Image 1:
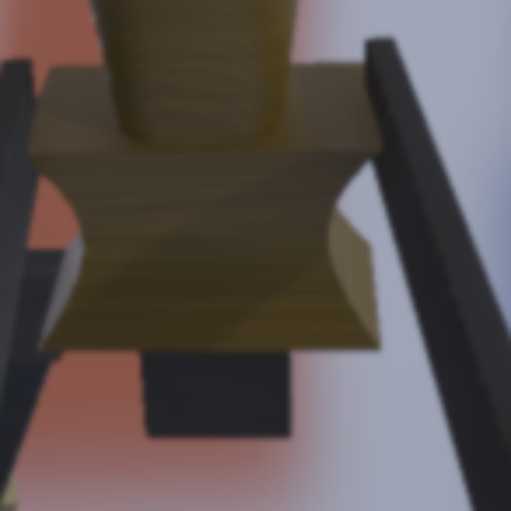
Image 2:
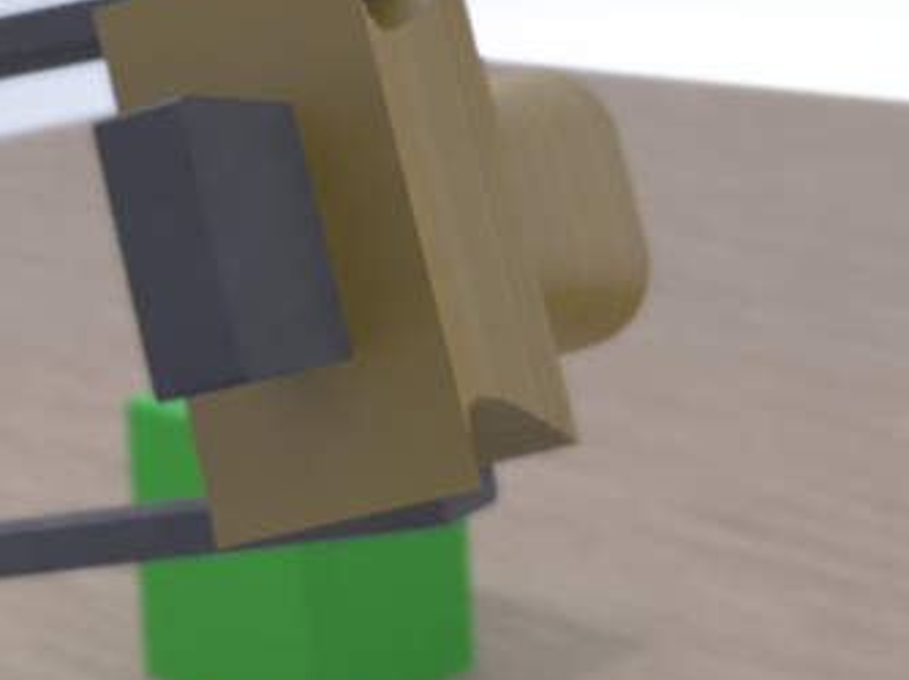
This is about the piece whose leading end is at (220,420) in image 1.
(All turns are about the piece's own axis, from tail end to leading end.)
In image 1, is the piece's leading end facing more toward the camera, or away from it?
Away
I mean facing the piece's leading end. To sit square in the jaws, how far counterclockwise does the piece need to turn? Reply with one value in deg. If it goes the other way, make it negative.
-6
